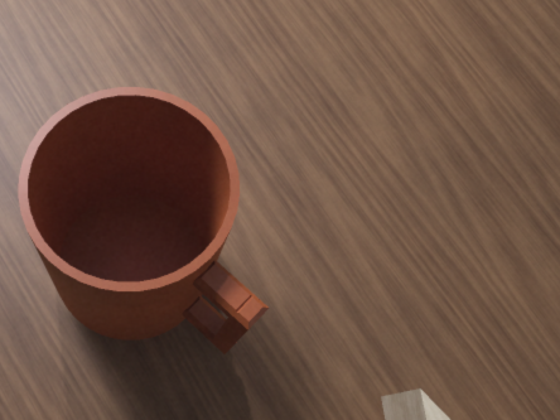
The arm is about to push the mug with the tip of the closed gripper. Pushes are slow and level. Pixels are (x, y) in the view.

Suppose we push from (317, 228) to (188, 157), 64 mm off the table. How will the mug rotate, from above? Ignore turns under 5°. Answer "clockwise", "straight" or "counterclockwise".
counterclockwise

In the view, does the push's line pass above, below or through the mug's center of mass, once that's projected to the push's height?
Above it

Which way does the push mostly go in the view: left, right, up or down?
left
